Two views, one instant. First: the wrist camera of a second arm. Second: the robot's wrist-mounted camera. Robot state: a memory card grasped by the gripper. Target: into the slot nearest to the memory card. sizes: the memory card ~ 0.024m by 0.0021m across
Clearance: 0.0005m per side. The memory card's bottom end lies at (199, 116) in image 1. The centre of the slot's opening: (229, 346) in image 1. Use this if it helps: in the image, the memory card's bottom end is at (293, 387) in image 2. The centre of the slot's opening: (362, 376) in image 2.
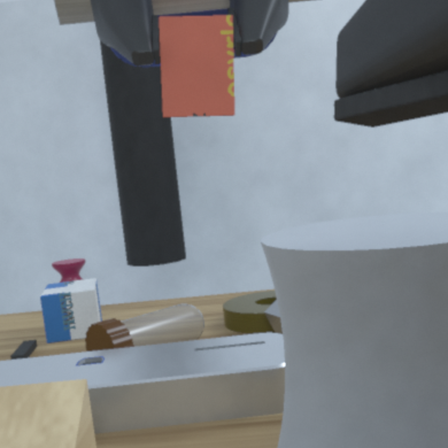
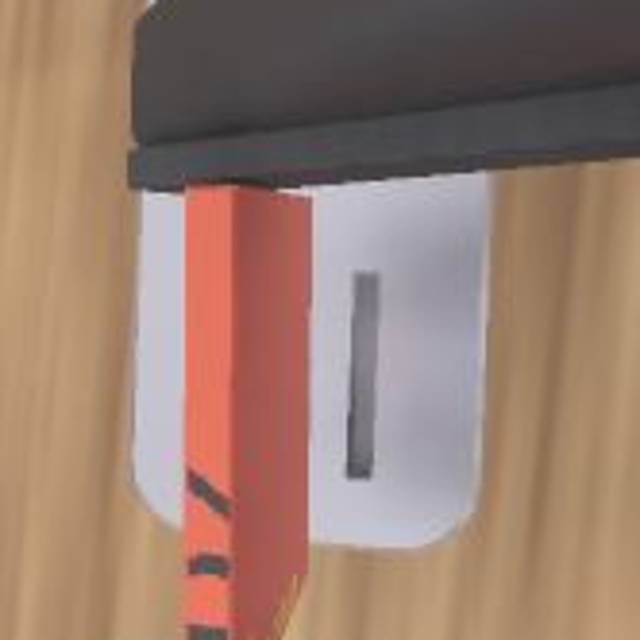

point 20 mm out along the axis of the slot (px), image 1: (224, 290)
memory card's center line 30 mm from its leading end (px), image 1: (196, 23)
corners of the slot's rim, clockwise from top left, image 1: (194, 348), (264, 341), (265, 343), (194, 351)
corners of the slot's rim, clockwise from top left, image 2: (353, 271), (380, 272), (372, 480), (345, 478)
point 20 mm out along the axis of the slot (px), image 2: (352, 382)
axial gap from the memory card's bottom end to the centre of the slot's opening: 80.0 mm
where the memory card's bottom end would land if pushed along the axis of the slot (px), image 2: (364, 358)
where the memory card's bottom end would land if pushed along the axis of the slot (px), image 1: (223, 346)
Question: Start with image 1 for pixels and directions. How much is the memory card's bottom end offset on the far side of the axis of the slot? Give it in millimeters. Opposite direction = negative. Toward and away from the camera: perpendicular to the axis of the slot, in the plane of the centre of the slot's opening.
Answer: 0.1
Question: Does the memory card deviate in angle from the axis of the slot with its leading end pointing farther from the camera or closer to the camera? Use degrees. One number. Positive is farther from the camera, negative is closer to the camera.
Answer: 0
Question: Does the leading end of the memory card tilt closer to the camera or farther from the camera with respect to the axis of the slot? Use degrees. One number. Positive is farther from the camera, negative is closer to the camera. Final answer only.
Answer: 0
